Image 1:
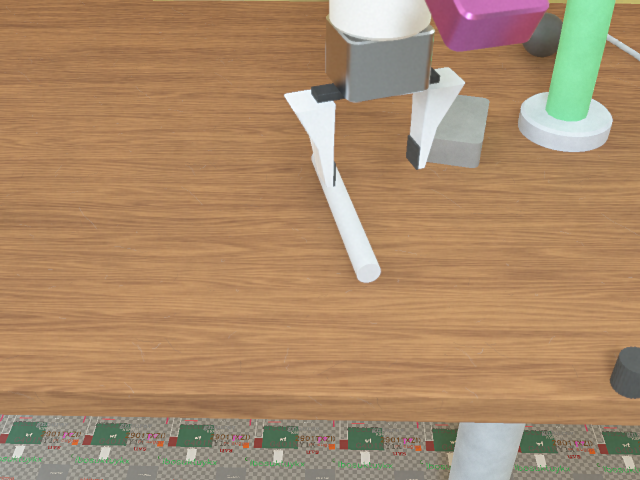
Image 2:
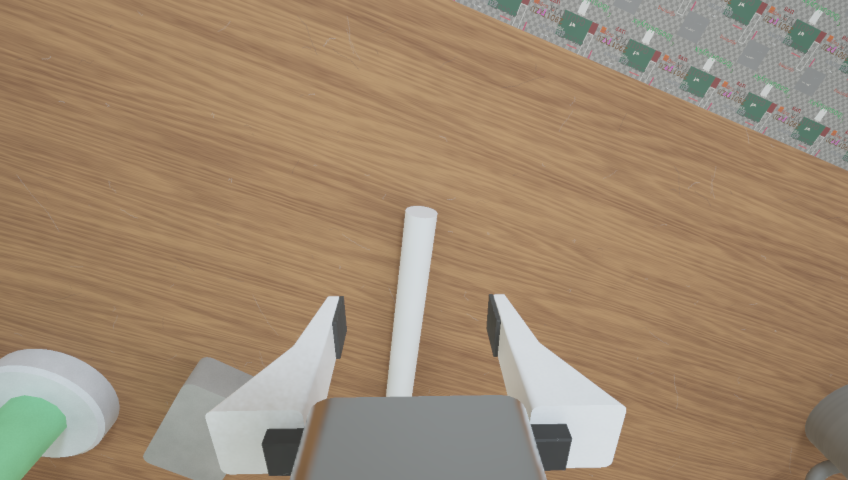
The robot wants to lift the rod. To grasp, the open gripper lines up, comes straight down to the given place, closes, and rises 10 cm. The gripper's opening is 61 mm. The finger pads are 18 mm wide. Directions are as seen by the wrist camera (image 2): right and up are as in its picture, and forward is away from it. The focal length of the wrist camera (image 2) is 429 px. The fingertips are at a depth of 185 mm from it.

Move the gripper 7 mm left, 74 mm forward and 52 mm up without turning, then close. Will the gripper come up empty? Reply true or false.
false
